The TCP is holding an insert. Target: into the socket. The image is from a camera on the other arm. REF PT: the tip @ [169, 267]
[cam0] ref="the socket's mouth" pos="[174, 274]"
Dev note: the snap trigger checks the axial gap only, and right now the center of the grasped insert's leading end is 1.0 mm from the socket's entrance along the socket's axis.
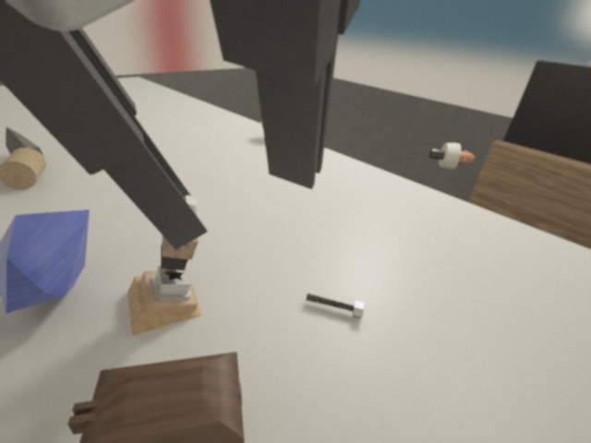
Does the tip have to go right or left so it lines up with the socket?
Right
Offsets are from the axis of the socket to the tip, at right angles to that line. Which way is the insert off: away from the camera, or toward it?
away
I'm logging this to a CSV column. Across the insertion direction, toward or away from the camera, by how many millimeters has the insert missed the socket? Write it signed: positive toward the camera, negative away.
-5
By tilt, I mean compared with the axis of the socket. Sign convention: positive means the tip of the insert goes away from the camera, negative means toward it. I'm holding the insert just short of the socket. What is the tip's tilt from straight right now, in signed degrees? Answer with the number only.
5
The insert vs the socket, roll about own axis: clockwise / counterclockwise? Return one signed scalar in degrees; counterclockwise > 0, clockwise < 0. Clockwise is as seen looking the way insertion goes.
-6
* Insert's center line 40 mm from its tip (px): [186, 214]
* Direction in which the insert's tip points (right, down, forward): [-0.41, 0.80, 0.44]
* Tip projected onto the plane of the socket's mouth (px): [169, 268]
